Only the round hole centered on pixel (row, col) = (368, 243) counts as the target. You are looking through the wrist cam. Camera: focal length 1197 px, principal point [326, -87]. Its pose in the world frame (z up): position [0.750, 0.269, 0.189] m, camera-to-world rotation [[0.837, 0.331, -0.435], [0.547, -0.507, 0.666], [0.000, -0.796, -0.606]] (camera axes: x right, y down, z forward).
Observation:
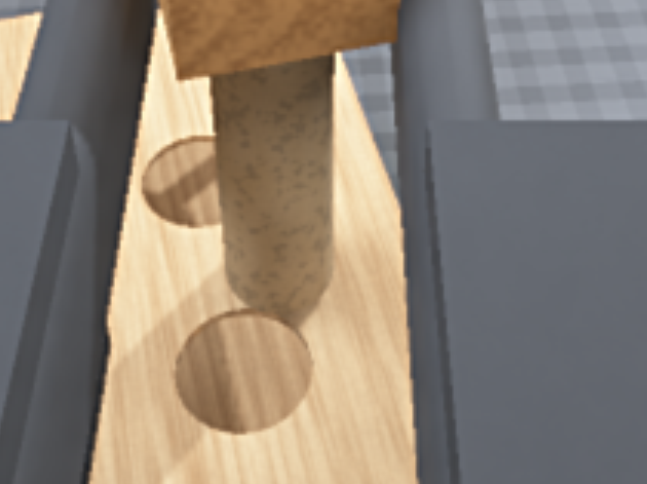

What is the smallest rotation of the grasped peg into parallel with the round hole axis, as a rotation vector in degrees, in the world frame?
[0, 0, 0]
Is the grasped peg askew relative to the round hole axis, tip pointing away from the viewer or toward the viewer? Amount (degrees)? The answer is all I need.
0°
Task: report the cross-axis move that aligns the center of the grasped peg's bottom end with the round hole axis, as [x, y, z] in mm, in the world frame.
[4.5, -14.6, 0.0]
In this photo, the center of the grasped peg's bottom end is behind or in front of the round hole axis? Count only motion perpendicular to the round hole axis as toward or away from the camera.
Behind
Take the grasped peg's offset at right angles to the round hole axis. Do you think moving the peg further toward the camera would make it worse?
No
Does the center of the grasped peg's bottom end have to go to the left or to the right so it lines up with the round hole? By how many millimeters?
Left, 5.6 mm
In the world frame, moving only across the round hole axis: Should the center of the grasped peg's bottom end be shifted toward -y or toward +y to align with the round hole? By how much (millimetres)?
-y, 14.6 mm
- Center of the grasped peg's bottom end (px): [279, 265]
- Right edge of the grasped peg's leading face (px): [333, 261]
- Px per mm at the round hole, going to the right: 7.7
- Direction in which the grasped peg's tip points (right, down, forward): [0.00, 0.79, 0.61]
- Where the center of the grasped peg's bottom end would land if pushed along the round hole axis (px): [279, 274]
